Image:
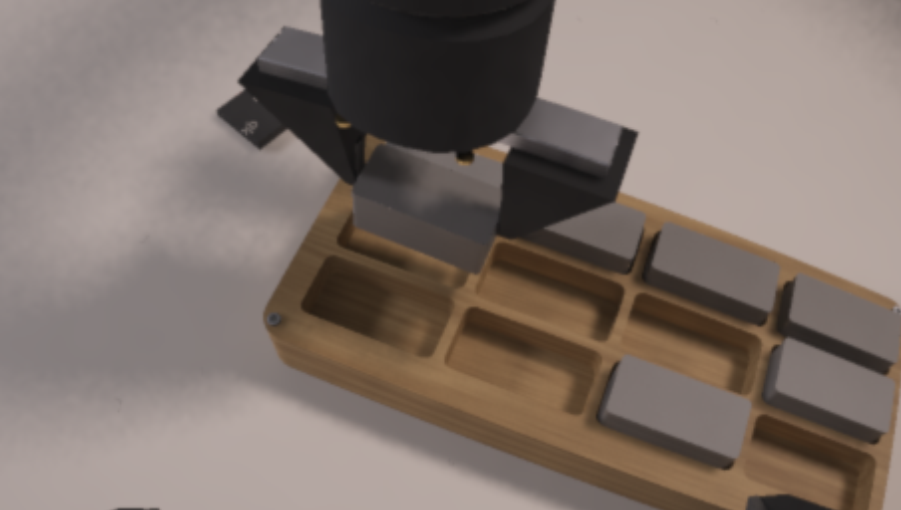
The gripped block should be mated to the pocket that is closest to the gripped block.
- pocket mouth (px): (410, 239)
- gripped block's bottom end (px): (427, 225)
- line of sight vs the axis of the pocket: 32°
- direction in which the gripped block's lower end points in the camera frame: [-0.07, 0.37, 0.92]
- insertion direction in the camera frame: [-0.01, 0.44, 0.90]
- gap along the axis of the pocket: 13 mm
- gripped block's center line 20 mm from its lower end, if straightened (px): (426, 191)
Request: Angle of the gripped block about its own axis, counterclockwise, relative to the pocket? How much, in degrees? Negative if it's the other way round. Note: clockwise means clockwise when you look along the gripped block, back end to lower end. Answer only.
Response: 0
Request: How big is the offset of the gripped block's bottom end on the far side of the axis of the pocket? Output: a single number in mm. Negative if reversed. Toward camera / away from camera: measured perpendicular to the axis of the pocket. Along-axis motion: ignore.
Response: -2
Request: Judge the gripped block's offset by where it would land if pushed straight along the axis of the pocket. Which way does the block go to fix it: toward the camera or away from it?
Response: Away from the camera, 2 mm.
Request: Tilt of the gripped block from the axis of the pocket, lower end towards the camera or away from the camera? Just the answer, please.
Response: away
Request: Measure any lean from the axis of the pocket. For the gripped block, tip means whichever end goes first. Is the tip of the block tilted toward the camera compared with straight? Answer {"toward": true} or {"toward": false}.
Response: {"toward": false}
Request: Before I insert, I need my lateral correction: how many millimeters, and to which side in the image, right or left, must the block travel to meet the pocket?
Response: 6 mm, left
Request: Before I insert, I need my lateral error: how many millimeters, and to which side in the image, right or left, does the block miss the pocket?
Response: 6 mm, right
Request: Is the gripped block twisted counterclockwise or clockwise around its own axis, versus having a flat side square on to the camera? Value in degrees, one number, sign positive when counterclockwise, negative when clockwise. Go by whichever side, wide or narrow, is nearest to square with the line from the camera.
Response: -17
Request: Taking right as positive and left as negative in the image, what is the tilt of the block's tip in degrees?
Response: -3°
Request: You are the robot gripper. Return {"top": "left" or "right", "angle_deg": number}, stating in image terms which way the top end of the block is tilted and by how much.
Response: {"top": "right", "angle_deg": 3}
